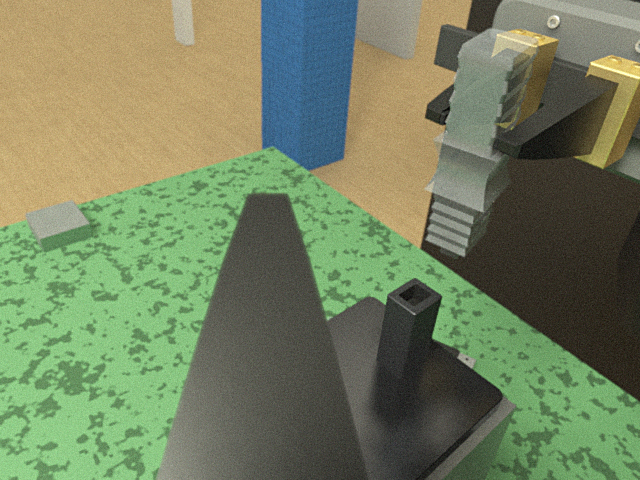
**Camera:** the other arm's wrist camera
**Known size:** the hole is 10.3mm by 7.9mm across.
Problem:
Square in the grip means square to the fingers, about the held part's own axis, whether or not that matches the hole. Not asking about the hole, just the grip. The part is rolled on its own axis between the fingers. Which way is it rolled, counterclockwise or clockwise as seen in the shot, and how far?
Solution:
Counterclockwise, 11°

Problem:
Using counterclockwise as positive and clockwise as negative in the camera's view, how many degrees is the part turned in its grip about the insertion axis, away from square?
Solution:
+11°

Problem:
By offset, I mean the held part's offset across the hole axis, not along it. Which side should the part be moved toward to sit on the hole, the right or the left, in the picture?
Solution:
left

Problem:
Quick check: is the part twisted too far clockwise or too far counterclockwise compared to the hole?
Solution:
counterclockwise

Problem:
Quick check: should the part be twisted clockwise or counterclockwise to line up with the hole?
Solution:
clockwise

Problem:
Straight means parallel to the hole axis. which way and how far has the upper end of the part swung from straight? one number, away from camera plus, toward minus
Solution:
-2°

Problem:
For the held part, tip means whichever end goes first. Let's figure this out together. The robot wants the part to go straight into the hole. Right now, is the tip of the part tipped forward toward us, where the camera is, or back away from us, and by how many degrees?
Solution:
Back away from us, 2 degrees.

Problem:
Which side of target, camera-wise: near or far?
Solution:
Far.

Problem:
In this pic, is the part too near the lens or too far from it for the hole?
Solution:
Too far

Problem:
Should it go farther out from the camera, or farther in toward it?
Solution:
Farther in toward the camera, 20 mm.
